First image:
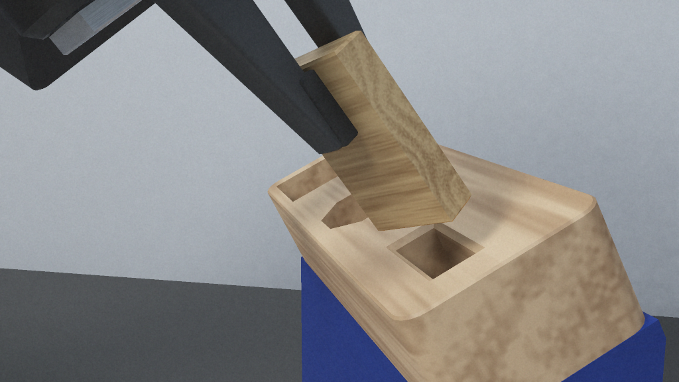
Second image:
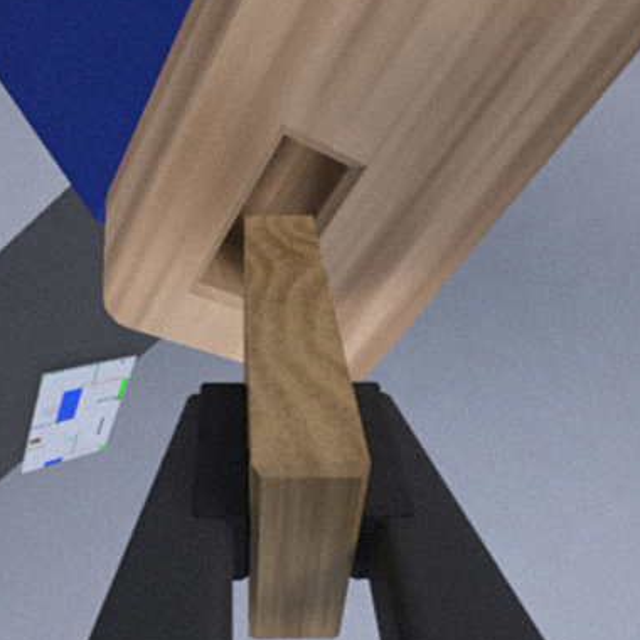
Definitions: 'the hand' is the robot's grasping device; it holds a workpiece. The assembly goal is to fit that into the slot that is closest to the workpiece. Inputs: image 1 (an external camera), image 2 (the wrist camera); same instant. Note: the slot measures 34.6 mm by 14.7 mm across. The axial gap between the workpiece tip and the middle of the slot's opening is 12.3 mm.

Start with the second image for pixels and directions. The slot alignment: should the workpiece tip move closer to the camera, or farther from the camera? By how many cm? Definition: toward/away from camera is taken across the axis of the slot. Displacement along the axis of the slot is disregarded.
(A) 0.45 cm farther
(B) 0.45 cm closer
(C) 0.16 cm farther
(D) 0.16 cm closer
B
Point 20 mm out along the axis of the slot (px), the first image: [404, 191]
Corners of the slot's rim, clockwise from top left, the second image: [286, 138], [352, 171], [261, 309], [199, 287]
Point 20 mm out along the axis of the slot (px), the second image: [294, 292]
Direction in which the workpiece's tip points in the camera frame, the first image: [0.57, 0.76, 0.31]
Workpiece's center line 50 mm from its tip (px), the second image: [296, 514]
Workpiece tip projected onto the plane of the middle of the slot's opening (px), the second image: [263, 256]
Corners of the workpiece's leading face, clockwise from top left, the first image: [399, 210], [469, 198], [452, 221], [383, 230]
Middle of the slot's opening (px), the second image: [272, 232]
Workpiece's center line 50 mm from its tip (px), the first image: [327, 77]
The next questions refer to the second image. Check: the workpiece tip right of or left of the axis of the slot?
Left
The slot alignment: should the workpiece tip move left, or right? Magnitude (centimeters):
Right, 0.33 cm
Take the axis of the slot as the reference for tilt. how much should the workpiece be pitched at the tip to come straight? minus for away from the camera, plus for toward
+6°
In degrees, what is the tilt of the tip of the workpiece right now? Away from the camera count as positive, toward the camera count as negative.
+6°
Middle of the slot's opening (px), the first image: [432, 247]
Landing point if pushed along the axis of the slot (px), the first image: [441, 250]
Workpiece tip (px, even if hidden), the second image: [274, 291]
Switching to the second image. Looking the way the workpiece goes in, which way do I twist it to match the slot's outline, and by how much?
Clockwise, 28°
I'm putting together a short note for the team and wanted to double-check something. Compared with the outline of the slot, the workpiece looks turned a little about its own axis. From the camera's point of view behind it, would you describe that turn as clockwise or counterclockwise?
Counterclockwise
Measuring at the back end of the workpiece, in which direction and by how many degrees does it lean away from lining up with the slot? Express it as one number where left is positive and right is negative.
+6°
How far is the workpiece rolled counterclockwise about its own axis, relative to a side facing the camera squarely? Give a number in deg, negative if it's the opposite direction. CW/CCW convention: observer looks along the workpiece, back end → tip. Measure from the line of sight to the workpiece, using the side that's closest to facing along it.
-7
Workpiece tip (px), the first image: [424, 215]
